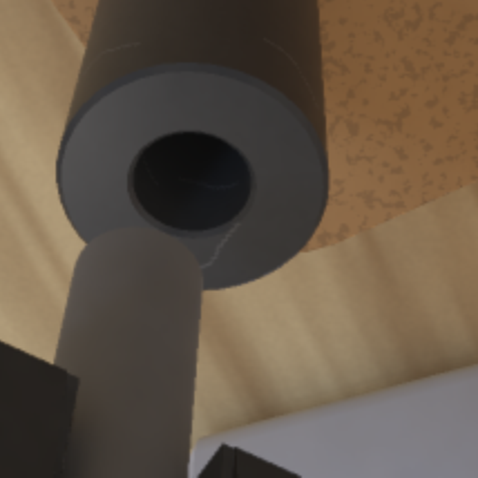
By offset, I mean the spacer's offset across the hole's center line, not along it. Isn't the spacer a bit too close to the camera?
Yes
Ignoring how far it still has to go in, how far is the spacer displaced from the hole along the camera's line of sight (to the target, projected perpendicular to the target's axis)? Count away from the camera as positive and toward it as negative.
-1.0 mm
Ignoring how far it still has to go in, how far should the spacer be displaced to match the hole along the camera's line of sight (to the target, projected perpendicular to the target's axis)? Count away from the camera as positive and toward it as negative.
+1.0 mm
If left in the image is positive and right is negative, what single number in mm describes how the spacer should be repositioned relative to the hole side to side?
-2.4 mm
